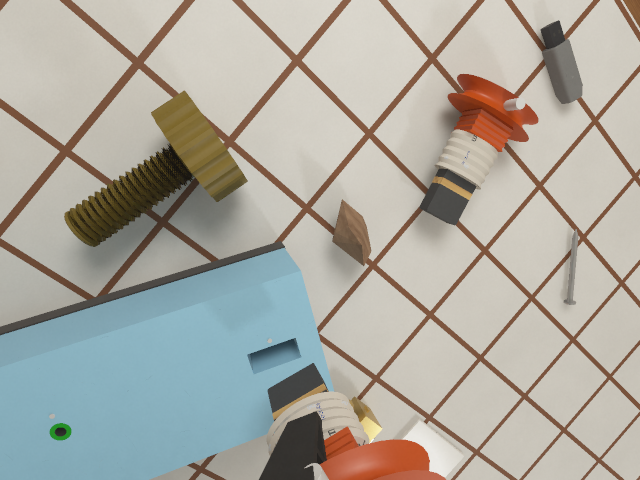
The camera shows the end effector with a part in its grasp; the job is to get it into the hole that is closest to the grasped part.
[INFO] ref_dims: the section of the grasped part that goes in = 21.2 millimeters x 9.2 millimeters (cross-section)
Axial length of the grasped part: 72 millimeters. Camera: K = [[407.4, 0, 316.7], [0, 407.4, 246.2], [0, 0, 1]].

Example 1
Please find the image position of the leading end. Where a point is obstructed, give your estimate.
(295, 383)
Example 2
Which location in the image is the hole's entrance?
(274, 356)
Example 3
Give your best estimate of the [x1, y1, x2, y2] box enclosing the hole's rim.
[246, 337, 301, 374]
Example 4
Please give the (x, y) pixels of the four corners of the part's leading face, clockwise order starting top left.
(268, 388), (312, 363), (321, 379), (278, 404)
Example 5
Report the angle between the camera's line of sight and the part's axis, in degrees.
33
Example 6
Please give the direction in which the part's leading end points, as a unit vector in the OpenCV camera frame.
[-0.24, -0.22, 0.95]
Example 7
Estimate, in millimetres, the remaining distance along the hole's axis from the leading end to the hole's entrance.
18.3 mm
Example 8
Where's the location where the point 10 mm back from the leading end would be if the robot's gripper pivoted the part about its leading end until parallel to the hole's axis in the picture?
(300, 397)
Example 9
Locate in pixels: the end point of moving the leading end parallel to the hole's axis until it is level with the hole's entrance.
(287, 361)
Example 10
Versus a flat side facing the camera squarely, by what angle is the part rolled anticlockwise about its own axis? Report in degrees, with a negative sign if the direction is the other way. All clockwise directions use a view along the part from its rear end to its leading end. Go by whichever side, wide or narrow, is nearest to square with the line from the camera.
10
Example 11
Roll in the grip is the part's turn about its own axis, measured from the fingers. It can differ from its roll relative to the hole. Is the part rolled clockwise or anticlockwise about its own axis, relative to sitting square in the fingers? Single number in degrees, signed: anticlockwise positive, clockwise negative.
0
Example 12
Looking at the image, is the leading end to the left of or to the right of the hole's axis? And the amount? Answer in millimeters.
4.7 mm right
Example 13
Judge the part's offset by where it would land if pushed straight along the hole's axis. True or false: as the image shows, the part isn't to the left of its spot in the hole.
True
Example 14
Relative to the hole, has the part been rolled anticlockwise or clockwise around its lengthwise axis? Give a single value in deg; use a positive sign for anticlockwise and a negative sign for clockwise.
12
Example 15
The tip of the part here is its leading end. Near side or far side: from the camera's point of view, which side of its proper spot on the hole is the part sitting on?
Far side
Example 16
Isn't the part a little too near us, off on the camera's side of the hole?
No
